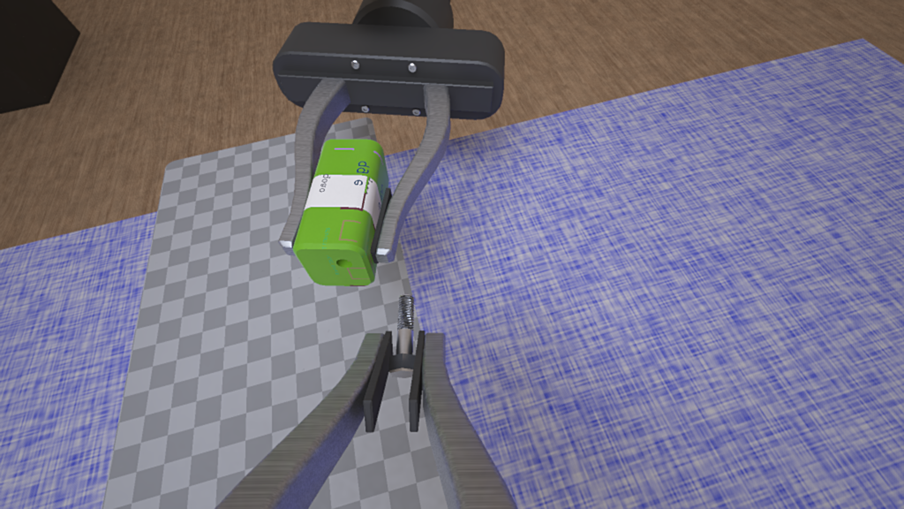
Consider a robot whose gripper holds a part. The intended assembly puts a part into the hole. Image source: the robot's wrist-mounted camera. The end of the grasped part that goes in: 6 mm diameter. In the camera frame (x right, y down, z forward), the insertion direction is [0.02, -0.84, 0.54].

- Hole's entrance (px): (344, 263)
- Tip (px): (406, 297)
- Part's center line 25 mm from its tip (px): (404, 363)
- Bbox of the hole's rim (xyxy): [336, 259, 352, 267]
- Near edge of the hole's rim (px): (344, 259)
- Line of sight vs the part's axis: 63°
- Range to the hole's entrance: 16.5 cm
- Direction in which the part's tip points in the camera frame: [-0.03, -0.84, 0.54]
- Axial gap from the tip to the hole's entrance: 19 mm
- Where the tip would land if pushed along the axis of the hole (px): (410, 254)
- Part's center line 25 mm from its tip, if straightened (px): (400, 363)

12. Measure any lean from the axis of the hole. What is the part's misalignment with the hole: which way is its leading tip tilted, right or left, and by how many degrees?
Left, 3 degrees

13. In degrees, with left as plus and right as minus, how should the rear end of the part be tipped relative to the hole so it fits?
+3°

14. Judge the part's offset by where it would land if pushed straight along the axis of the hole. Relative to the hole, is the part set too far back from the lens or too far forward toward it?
Too far forward toward the lens, 15 mm.

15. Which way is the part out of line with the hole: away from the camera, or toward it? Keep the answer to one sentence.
It is out of line toward the camera.

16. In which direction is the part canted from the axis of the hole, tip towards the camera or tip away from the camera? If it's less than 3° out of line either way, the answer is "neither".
neither
